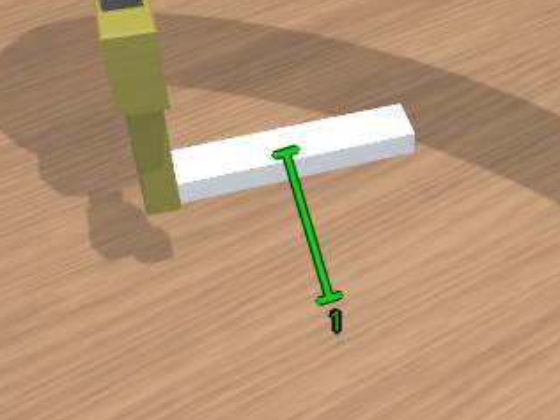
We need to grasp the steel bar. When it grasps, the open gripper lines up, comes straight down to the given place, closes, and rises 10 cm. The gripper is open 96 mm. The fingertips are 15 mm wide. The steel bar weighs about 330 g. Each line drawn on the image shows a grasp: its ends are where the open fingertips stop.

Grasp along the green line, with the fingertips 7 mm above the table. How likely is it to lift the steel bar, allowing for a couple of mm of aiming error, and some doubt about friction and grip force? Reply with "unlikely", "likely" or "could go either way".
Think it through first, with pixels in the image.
Open fingertips: (285, 152) and (329, 298)
Way in: a finger hits the steel bar at (269, 130).
Answer: unlikely
